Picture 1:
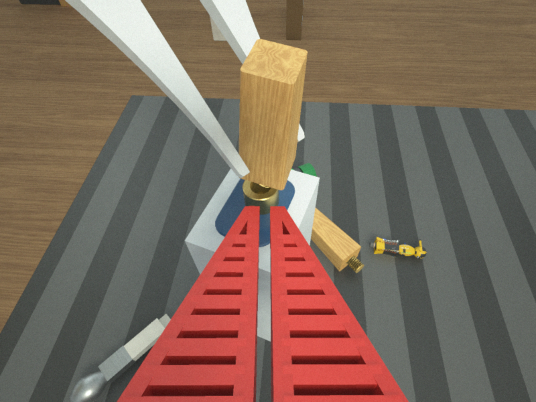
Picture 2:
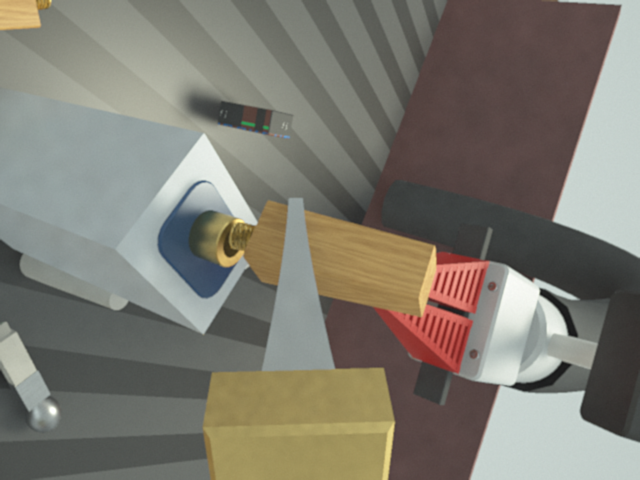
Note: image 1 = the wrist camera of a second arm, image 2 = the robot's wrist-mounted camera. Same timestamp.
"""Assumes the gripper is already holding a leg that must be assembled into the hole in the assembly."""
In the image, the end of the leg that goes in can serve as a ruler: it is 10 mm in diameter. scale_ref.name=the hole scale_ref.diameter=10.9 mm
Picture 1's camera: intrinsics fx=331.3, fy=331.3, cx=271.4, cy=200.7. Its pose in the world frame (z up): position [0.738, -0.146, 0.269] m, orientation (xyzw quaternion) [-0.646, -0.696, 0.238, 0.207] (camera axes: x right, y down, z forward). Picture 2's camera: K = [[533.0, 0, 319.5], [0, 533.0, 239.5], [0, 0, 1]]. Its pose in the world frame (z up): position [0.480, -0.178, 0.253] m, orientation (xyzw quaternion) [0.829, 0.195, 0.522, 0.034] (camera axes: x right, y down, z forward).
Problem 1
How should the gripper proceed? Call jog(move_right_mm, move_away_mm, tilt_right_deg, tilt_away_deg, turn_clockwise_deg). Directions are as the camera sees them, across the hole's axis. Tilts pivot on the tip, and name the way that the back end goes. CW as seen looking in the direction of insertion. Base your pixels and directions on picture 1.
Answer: jog(-3.1, -2.1, -4, 7, 0)

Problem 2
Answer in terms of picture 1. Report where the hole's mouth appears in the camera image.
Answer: (260, 185)

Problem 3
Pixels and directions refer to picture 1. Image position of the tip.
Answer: (266, 179)

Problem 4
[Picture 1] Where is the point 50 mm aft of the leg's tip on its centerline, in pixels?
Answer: (271, 103)

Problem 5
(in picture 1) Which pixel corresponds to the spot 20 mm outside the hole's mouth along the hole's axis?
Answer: (258, 156)

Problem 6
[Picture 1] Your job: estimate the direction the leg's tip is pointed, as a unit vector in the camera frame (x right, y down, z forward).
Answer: [-0.05, 0.50, 0.86]

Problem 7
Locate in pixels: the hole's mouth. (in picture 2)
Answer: (233, 243)

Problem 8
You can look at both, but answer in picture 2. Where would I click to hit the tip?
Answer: (236, 234)

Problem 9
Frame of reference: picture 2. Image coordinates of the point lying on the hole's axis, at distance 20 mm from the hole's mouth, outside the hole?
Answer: (279, 258)

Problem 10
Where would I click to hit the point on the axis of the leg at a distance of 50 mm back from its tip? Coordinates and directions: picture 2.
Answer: (372, 268)

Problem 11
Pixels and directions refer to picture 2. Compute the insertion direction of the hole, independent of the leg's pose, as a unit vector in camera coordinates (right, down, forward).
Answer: [-0.85, -0.26, 0.45]

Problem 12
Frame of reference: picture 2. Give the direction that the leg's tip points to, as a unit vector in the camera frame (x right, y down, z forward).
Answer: [-0.91, -0.22, 0.34]

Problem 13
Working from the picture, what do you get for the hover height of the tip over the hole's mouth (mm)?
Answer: 2 mm

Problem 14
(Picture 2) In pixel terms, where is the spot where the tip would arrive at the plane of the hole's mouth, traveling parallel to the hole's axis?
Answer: (232, 233)

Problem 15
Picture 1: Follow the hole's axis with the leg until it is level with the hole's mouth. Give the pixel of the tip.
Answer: (266, 181)
